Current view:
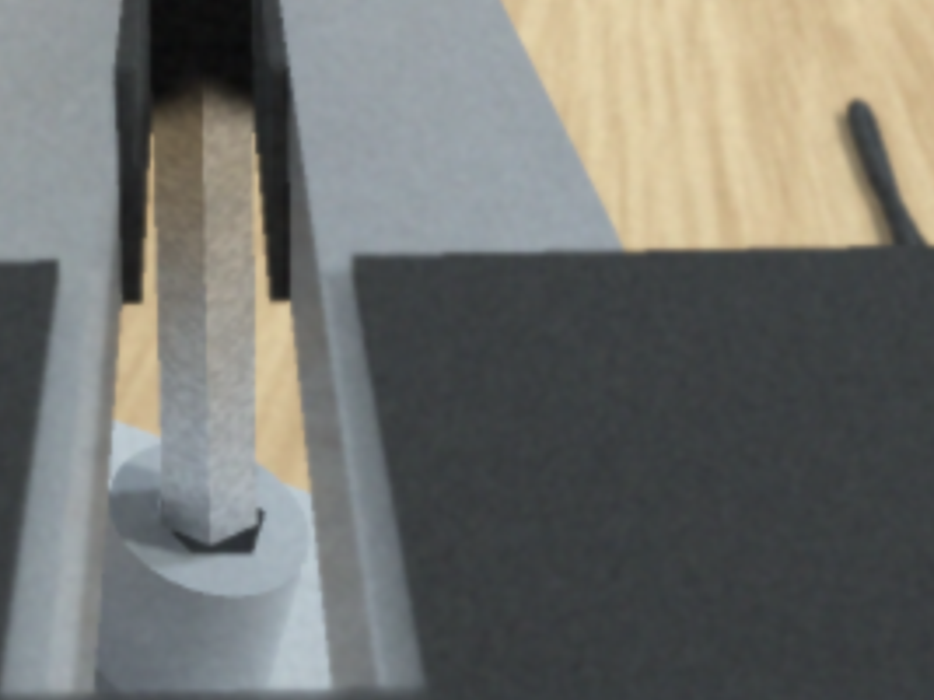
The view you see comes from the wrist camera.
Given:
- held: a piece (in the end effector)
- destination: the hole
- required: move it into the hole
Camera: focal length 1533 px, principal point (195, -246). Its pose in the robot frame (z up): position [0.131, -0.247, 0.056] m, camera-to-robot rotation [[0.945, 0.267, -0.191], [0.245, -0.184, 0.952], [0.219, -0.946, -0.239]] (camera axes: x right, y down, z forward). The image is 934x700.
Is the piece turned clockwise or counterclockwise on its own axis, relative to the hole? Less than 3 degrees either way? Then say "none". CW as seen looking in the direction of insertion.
Counterclockwise
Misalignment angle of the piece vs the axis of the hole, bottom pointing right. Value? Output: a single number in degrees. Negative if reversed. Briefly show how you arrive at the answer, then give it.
Bottom at (209, 511)
20 mm back along its center line: (204, 204)
If it were straight, that would be at (288, 212)
The difference has a component of 83.9 px left
At about 18.12 px/mm, that's 83.9 / 18.12 = 4.6 mm
Its back end leans asin(4.6 / 20) = 13° that way, so its bottom points right
Final answer: 13
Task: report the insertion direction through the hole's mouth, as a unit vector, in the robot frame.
[0.00, 0.00, -1.00]
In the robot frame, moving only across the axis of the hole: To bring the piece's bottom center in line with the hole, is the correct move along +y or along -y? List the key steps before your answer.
Move right ≈ 0.0 mm, along [1.00, 0.06, 0.00]
Move farther from the camera ≈ 0.6 mm, along [-0.06, 1.00, 0.00]
y: 0.0 × 0.06 + 0.6 × 1.0 = 0.6 mm
Final answer: +y
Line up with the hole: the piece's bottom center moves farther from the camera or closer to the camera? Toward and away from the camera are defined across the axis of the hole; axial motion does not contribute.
Farther
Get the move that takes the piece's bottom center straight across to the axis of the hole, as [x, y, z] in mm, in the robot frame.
[0.0, 0.6, 0.0]
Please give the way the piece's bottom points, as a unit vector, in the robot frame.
[0.23, 0.06, -0.97]
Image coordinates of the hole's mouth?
(209, 514)
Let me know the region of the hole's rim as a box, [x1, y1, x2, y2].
[154, 476, 264, 555]
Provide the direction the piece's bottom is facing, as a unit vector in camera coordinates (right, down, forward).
[0.02, 0.97, 0.24]
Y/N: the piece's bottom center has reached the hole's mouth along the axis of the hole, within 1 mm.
Yes
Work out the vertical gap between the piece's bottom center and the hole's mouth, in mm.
0.7 mm
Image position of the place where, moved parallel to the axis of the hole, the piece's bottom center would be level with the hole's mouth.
(206, 521)
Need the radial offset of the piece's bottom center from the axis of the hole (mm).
0.6 mm
